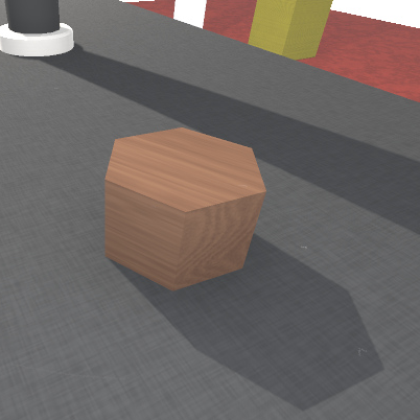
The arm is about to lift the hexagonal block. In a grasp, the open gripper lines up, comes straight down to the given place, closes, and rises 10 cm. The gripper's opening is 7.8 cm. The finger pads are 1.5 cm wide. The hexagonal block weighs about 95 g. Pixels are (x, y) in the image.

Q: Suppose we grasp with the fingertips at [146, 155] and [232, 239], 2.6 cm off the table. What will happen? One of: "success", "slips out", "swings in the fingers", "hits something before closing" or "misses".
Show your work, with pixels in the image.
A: Way in: clear.
The fingers overlap it by 1.7 cm from their tips.
Width at the pads: 6.4 cm
Once gripped, the pads press on it head-on.
Weight: about 95 g
Center of mass: [177, 202], 0.4 cm horizontally from the middle of where it's gripped
The pads can hold that.
Answer: success
